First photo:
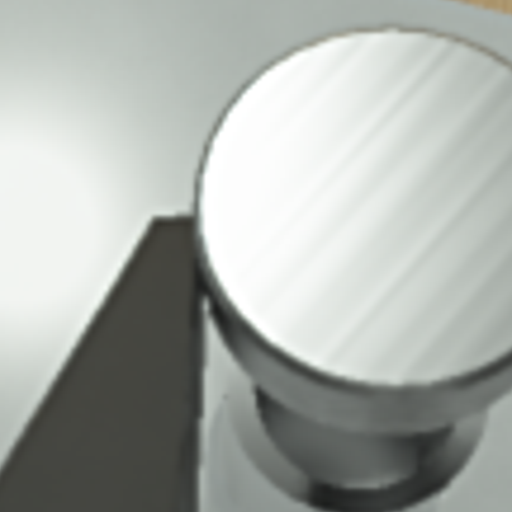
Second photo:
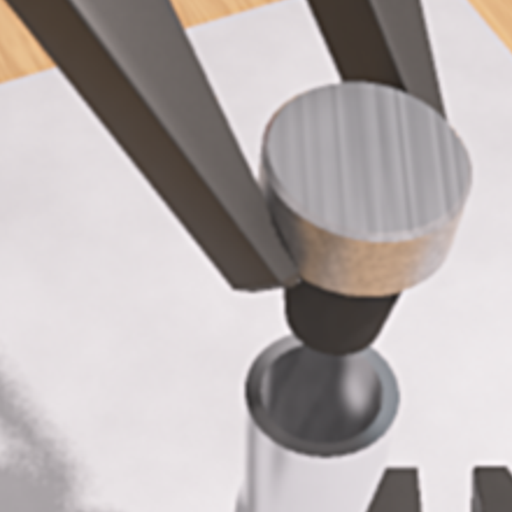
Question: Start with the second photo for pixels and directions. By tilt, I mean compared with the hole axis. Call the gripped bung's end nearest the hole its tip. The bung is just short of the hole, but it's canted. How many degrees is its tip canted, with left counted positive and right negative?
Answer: +4°
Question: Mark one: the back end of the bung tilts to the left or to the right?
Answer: right
